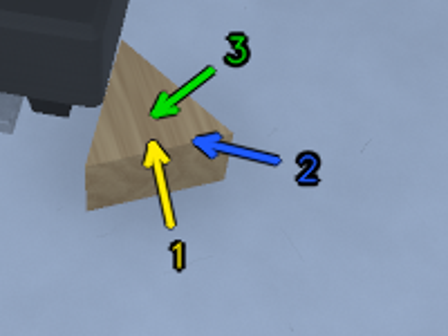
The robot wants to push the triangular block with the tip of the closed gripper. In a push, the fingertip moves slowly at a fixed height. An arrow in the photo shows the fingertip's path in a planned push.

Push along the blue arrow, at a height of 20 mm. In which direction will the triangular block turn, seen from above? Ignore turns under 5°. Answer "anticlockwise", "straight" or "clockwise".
straight
